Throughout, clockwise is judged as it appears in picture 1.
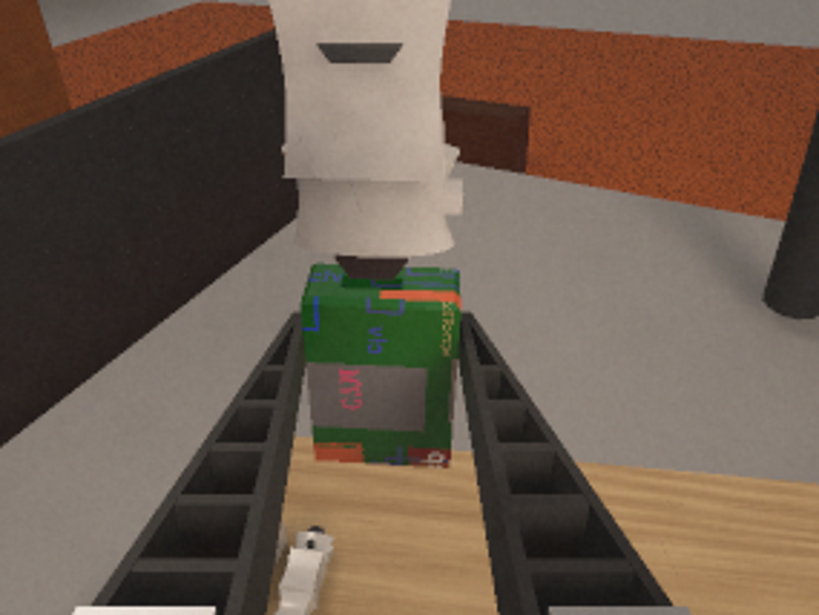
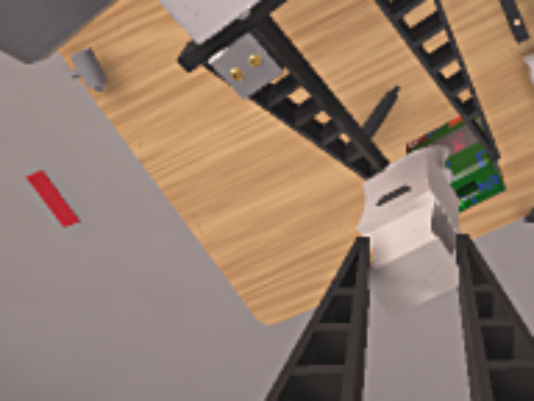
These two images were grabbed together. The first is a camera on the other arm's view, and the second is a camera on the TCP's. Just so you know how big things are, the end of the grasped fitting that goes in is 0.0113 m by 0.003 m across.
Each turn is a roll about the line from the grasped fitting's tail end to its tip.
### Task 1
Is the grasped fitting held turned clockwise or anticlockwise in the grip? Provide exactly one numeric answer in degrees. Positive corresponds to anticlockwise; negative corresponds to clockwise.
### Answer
29
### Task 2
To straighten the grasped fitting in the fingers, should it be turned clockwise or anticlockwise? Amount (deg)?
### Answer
Clockwise, 29 deg
